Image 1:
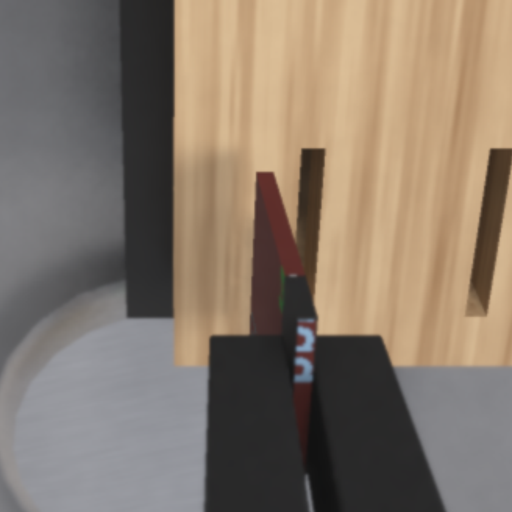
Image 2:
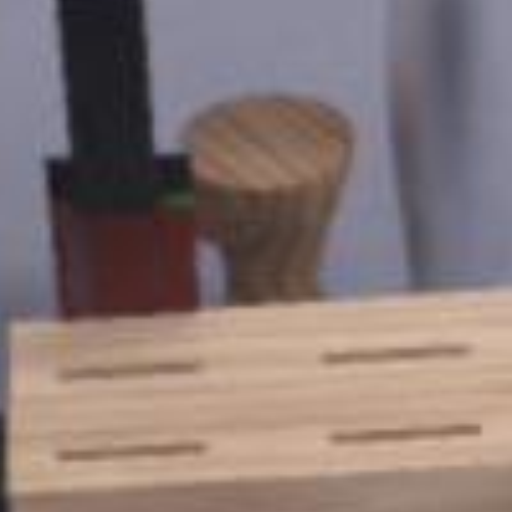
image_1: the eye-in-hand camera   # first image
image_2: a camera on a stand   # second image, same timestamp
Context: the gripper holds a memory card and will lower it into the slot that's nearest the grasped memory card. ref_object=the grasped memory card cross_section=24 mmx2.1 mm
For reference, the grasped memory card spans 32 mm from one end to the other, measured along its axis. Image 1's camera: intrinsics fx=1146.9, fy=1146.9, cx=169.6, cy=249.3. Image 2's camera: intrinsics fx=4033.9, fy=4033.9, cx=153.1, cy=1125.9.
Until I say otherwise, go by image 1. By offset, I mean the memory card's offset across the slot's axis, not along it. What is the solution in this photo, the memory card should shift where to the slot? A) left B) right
B
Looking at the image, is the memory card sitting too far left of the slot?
Yes
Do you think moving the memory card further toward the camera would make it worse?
Yes
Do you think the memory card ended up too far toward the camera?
Yes
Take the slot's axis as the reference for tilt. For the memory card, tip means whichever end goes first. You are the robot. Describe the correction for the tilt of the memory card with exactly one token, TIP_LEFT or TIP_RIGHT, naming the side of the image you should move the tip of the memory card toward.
TIP_RIGHT
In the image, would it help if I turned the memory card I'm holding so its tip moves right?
Yes
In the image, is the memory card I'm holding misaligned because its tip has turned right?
No
